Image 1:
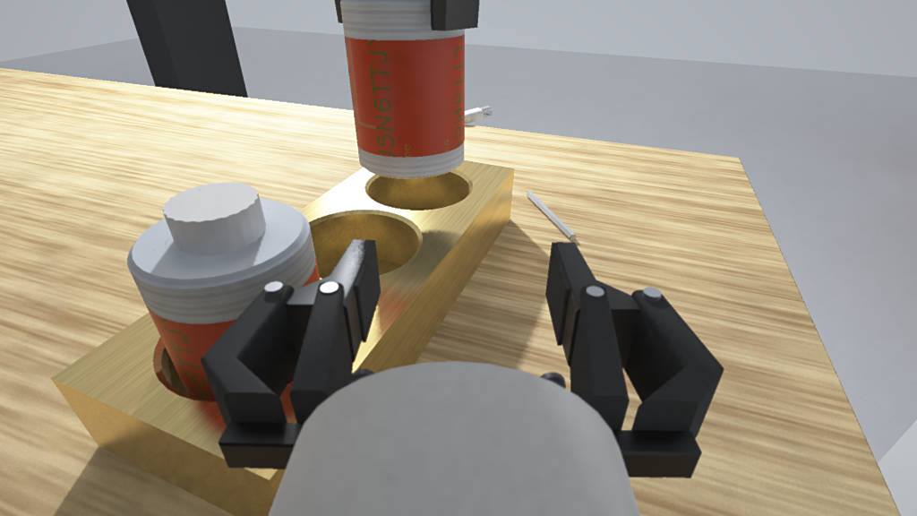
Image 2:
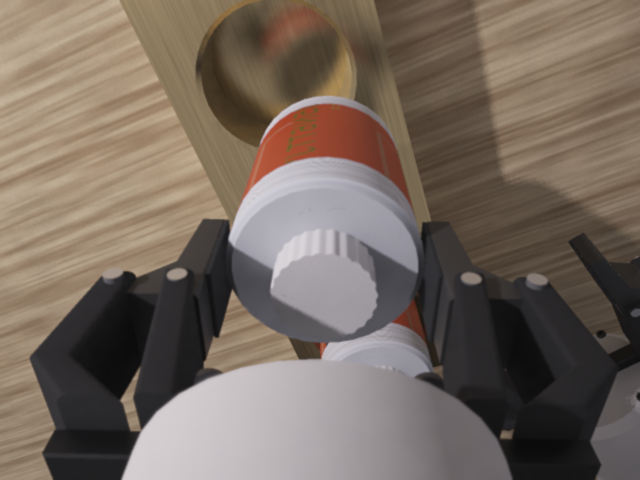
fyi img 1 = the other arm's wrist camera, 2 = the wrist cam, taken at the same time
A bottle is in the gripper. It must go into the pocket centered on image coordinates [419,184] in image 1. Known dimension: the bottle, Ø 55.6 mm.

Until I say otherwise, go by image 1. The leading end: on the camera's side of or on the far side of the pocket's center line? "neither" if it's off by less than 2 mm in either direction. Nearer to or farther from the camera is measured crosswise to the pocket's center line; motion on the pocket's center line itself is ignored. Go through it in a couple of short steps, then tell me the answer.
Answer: Image 1: leading end at (412, 161), pocket at (419, 184)
Image 2: leading end at (327, 163), pocket at (276, 82)
Let g be the gap along the axis, d the offset away from image 1's camera, and s the offset to the right in image 1
s ≈ -3.3 mm
In image 1 it looks 12.6 mm out along the axis: 0.91 g + 0.42 d = 12.6
In image 2 it looks 25.0 mm across the axis (right is positive): -0.84 d + 0.54 s = 25.0
Solving: g = 28.6 mm, d = -31.9 mm
Answer: Camera's side

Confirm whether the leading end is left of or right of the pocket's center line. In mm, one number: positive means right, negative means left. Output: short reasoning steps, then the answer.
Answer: Leading end at (412, 161), pocket at (419, 184)
Gap along the axis ≈ 28.7 mm
Pushed straight in, it lands at (414, 209)
Its miss has a component of 5.6 px left
Scale that way ≈ 1.68 px/mm
Offset = 5.6 / 1.68 = 3.3 mm
Answer: -3.3

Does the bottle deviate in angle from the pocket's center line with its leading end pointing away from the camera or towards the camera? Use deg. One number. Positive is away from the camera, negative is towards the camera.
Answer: -3

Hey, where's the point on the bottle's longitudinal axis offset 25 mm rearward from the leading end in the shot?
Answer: (409, 113)

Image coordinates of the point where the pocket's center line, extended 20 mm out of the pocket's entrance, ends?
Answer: (418, 154)

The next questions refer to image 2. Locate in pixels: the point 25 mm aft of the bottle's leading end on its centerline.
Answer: (326, 190)

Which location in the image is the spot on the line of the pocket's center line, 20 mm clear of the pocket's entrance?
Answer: (274, 96)

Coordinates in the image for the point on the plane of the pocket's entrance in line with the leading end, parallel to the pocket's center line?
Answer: (325, 136)

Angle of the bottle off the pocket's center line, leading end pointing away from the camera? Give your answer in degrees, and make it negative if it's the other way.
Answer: 1

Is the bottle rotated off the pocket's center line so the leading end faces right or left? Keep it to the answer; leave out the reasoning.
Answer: Right
